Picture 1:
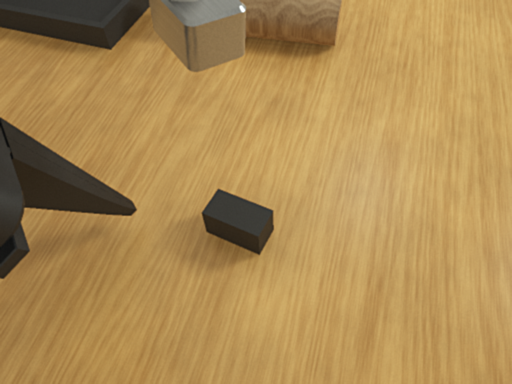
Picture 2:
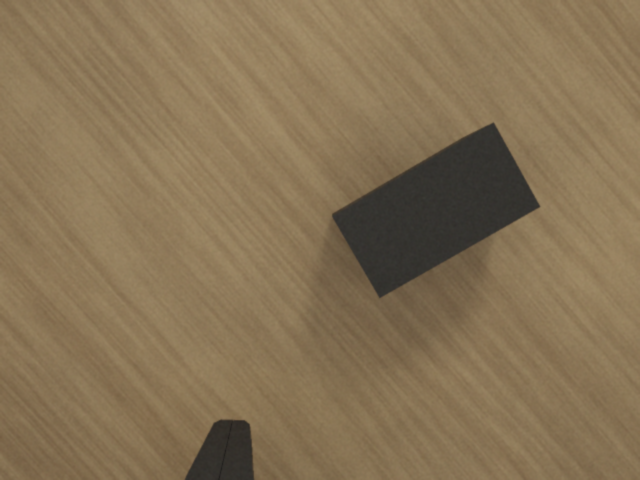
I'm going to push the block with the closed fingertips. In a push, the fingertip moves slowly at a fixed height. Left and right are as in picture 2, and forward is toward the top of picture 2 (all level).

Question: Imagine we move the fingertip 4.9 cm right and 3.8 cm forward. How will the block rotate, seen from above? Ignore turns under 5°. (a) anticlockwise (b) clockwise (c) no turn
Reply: c

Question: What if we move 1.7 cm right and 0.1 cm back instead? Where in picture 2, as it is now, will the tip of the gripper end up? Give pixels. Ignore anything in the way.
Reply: [304, 431]

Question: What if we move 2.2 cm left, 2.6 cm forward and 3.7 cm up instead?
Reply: [53, 372]

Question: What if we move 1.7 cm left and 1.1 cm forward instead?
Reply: [161, 382]
